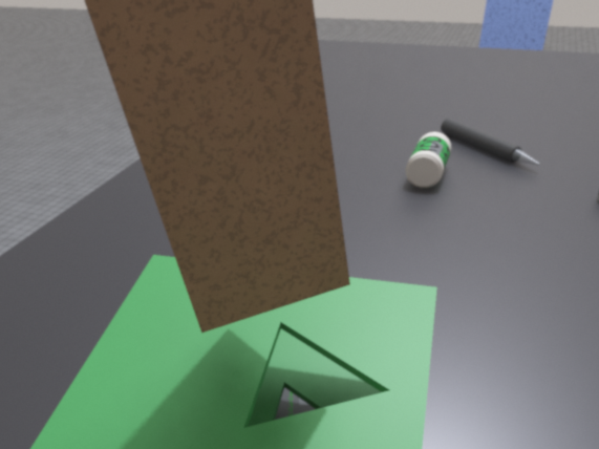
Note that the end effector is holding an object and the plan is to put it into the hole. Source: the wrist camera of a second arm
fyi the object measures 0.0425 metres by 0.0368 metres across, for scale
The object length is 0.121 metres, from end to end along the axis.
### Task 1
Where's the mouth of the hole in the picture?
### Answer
(304, 376)

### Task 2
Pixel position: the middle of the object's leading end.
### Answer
(265, 283)

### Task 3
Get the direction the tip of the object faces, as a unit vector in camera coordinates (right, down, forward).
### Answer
[0.20, 0.75, 0.64]

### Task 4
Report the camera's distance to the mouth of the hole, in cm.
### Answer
18.2 cm

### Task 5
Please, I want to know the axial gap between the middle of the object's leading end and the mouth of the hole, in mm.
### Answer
23.8

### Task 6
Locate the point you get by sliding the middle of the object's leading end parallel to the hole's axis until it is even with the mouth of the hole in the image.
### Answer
(269, 342)

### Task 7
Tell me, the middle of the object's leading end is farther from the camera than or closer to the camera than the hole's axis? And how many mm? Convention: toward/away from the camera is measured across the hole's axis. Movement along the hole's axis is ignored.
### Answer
15.1 mm farther

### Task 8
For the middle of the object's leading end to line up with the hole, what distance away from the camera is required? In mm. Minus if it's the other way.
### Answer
-15.1

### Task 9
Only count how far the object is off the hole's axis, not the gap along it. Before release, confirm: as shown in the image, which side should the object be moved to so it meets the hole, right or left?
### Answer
Right

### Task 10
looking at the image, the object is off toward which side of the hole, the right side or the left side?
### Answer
the left side

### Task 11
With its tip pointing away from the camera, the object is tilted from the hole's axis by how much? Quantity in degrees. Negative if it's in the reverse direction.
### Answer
-2
